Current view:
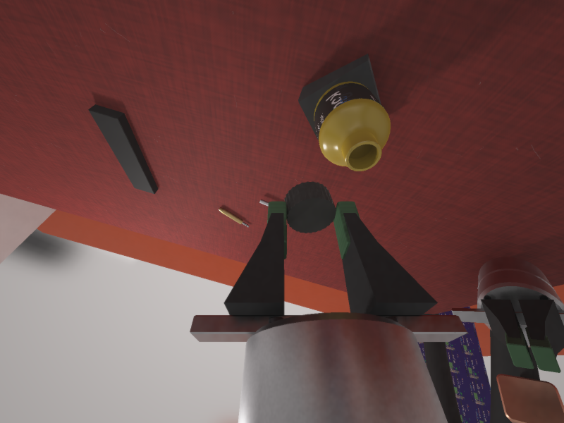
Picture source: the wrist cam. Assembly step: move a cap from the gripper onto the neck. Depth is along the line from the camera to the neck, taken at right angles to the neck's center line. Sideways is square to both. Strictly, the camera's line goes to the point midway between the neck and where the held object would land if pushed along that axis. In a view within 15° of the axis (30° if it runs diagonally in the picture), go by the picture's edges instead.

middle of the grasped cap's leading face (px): x=307, y=200
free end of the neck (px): x=363, y=157
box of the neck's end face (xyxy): [345, 141, 381, 171]
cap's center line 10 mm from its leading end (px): x=310, y=212
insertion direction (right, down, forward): [0.00, -0.72, 0.69]
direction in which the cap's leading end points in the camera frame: [-0.09, -0.69, 0.72]
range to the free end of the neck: 13.5 cm
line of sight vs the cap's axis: 42 deg
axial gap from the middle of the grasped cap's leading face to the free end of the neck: 15 mm
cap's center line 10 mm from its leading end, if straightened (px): x=308, y=212
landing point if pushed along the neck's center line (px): x=305, y=183

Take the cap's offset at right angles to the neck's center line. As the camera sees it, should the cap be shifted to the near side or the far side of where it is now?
the near side

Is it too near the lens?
No

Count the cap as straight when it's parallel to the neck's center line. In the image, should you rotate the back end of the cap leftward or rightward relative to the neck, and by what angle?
Leftward, 6°

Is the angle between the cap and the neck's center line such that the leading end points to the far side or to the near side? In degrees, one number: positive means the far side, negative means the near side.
0

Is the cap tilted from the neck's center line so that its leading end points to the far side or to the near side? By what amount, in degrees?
0 deg

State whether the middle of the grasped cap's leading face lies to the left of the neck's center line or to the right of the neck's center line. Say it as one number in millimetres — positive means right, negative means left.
-36

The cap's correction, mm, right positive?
36 mm
